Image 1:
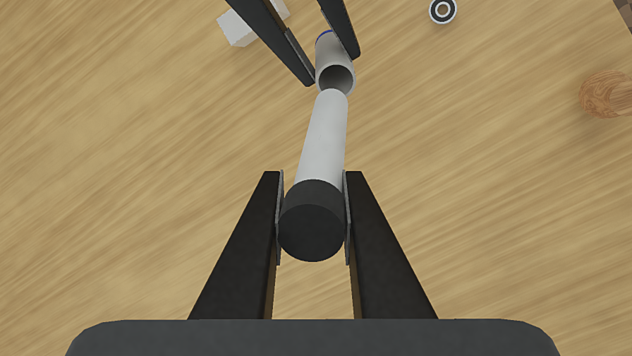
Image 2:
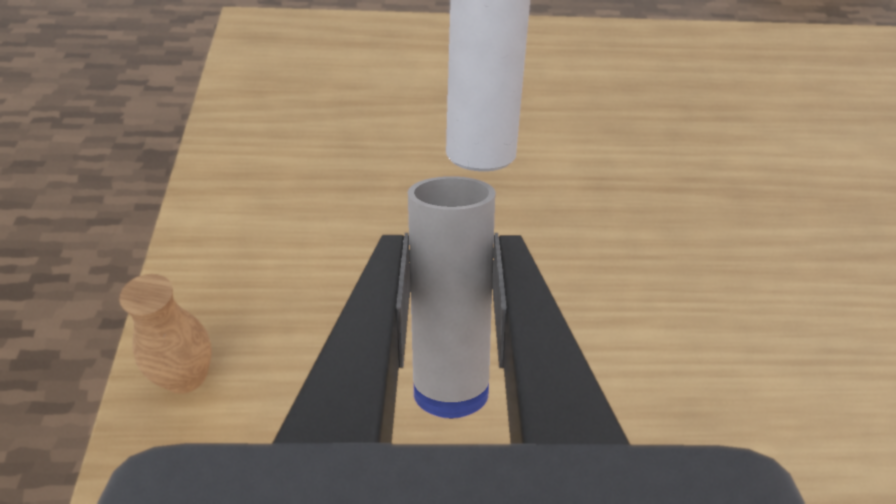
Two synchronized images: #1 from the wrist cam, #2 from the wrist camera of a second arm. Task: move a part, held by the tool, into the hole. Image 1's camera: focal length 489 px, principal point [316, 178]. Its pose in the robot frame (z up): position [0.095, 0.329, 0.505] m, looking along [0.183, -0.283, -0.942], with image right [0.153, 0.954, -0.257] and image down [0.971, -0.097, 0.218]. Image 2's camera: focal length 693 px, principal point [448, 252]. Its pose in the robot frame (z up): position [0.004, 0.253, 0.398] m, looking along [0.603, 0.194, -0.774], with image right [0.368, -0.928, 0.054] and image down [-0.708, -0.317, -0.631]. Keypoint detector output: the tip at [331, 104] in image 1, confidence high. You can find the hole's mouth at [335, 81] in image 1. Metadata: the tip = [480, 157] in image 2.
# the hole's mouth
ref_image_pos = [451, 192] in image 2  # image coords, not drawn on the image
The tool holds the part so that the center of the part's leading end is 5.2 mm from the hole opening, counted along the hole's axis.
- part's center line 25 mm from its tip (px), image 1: [328, 125]
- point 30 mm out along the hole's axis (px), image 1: [339, 110]
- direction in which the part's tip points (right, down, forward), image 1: [0.08, -0.45, 0.89]
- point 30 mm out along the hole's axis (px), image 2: [451, 33]
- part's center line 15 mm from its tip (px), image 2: [485, 84]
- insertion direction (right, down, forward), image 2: [0.00, 0.89, 0.45]
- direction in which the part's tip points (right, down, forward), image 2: [-0.03, 0.83, 0.55]
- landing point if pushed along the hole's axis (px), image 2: [480, 181]
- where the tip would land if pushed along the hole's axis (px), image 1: [331, 99]
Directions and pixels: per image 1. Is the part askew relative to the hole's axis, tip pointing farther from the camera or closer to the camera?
farther
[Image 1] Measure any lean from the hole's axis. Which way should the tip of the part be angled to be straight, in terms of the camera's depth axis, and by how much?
Toward the camera, 5°
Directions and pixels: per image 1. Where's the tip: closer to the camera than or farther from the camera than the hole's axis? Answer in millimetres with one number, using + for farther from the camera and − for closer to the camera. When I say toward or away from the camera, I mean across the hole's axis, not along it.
7.7
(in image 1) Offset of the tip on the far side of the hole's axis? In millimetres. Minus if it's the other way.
7.7
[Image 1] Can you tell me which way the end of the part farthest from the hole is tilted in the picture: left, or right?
Left
